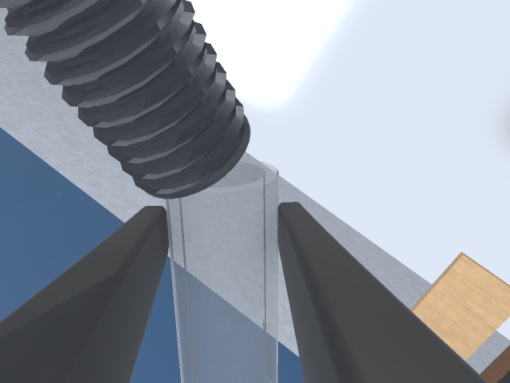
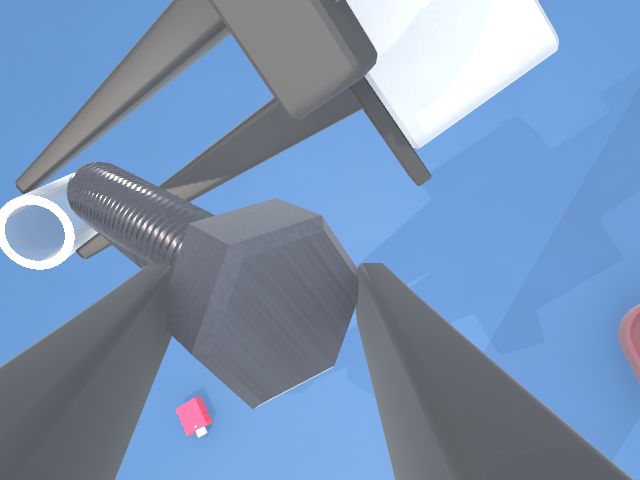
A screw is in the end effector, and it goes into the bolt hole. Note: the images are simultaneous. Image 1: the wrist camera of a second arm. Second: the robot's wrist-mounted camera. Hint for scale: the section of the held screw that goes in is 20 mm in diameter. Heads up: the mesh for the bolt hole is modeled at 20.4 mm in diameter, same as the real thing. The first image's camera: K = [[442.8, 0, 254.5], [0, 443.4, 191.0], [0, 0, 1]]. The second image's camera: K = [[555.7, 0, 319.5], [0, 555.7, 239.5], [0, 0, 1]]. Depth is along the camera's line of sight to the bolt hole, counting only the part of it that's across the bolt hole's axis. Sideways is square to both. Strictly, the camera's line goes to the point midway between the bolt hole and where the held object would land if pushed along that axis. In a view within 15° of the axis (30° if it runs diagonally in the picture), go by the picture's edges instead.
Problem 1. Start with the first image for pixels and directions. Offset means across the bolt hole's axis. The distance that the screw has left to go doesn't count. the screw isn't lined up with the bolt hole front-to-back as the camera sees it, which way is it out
forward, toward the camera
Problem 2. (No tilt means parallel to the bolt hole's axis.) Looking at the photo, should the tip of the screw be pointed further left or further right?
It should be pointed further left.
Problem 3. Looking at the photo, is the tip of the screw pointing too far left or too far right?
It's pointing too far right.
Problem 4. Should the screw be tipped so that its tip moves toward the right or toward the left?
Its tip should move toward the left.
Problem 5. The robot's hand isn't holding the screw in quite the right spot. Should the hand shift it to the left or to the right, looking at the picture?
It should shift it to the right.
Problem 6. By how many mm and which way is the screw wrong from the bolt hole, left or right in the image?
4.9 mm left
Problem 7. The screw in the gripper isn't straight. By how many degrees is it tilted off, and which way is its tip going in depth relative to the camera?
26°, tip away from the camera
